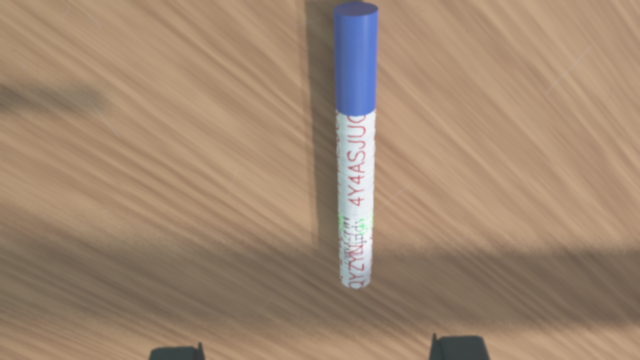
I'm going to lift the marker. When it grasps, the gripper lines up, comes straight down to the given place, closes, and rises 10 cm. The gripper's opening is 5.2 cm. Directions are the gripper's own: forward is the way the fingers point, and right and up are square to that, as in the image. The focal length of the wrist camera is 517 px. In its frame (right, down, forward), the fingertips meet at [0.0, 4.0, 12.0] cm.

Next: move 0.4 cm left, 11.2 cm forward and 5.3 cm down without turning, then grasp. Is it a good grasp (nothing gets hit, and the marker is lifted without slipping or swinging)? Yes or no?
No

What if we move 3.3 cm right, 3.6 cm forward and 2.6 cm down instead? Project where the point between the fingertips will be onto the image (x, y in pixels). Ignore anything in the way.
[421, 302]
